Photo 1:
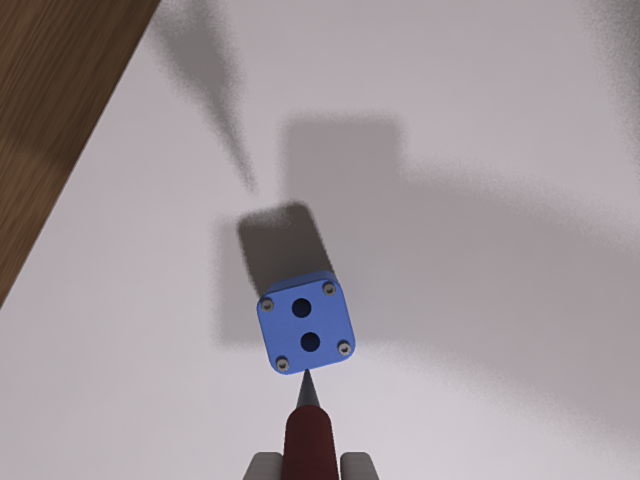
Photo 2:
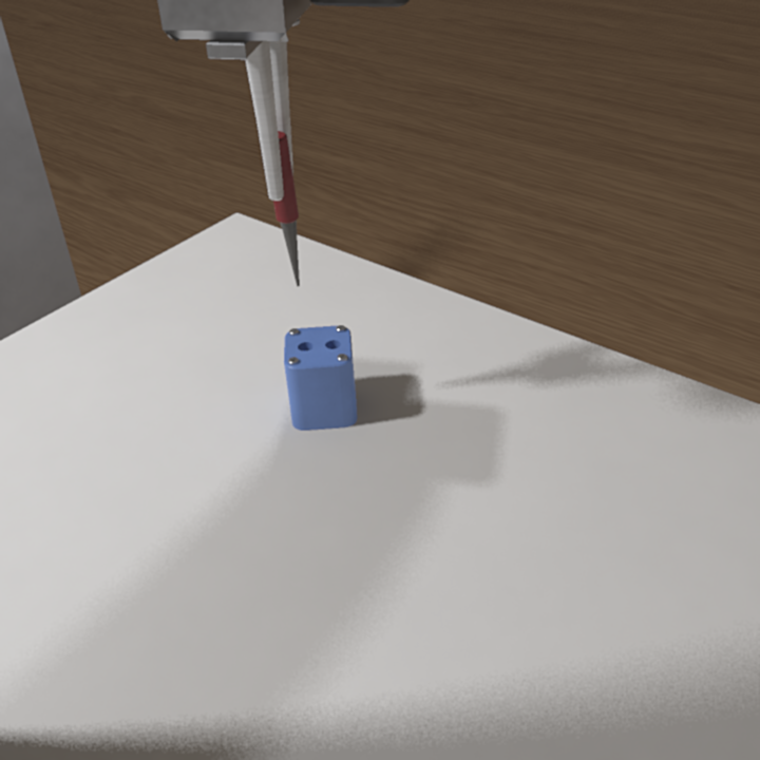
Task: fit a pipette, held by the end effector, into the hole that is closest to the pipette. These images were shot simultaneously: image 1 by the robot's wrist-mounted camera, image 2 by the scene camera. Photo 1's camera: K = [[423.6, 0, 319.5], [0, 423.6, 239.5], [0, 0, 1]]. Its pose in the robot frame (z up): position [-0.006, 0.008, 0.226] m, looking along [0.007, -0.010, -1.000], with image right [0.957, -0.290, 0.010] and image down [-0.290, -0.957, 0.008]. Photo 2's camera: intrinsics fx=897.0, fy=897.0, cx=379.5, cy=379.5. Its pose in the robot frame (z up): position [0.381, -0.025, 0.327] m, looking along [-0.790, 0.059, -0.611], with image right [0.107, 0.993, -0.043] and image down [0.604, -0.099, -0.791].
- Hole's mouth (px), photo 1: (310, 342)
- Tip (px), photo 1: (307, 371)
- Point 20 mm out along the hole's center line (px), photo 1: (309, 355)
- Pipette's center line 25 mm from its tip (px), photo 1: (307, 401)
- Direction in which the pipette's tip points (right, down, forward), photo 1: [-0.04, -0.03, 1.00]
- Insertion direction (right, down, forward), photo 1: [-0.01, -0.01, 1.00]
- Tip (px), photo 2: (298, 285)
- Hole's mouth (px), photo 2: (305, 346)
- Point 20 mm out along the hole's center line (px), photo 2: (301, 316)
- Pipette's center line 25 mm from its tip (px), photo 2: (291, 244)
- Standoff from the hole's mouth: 38.5 mm
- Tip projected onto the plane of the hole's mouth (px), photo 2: (305, 345)
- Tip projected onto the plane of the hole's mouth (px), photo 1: (308, 342)
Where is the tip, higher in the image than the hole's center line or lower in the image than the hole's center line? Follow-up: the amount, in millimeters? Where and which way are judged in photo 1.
0.3 mm lower
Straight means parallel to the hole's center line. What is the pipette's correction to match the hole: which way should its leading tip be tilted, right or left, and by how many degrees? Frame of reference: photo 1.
Right, 2 degrees
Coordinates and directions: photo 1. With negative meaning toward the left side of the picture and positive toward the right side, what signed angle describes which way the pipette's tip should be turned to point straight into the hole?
+2°
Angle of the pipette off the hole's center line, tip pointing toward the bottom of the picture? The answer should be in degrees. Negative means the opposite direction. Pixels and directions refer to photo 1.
-1
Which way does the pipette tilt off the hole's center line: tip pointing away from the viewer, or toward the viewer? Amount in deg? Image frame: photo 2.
1° away
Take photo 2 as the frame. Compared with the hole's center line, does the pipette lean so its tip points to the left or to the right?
Right
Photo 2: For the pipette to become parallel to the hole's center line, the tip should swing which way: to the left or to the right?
Left
